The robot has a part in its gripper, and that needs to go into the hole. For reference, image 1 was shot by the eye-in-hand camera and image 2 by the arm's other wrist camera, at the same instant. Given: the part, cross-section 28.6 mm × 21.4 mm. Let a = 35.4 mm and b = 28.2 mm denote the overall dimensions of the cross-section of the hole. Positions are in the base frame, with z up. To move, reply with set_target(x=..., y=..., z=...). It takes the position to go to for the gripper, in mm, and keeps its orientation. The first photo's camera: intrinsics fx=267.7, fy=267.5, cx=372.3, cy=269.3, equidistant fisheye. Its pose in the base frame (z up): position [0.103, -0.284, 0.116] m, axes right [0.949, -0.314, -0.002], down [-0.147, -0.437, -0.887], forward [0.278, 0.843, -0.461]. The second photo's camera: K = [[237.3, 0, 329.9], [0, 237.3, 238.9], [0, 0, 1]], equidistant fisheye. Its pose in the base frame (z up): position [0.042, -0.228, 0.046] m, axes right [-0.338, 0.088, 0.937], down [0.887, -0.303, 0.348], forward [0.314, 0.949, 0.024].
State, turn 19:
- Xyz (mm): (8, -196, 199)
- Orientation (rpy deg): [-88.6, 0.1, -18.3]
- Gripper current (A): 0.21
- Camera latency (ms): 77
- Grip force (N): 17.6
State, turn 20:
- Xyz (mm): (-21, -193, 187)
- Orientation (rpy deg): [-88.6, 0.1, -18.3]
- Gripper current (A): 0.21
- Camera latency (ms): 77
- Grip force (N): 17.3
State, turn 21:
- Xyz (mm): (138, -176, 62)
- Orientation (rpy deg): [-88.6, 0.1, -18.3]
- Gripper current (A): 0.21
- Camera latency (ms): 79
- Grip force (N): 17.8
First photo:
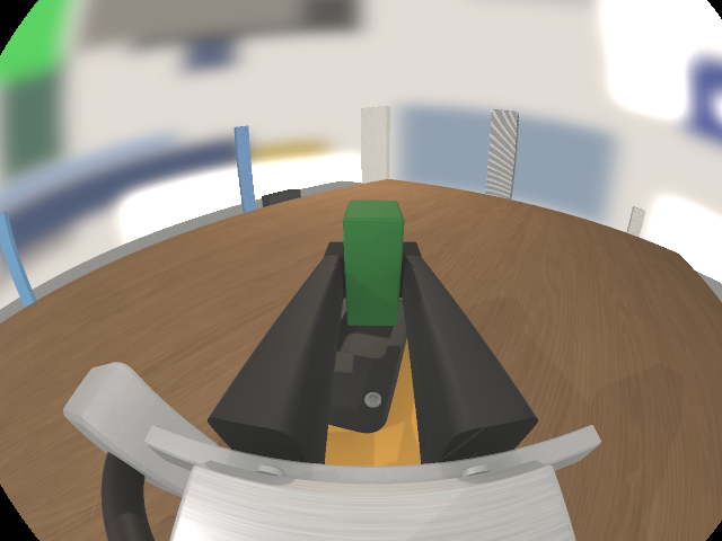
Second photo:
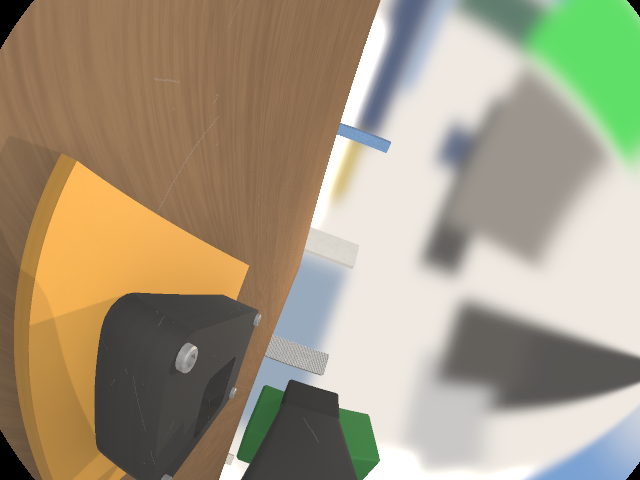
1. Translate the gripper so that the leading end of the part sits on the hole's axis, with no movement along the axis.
set_target(x=134, y=-173, z=62)
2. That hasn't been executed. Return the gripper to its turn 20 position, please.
set_target(x=-21, y=-193, z=187)
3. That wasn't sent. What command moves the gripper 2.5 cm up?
set_target(x=138, y=-176, z=87)
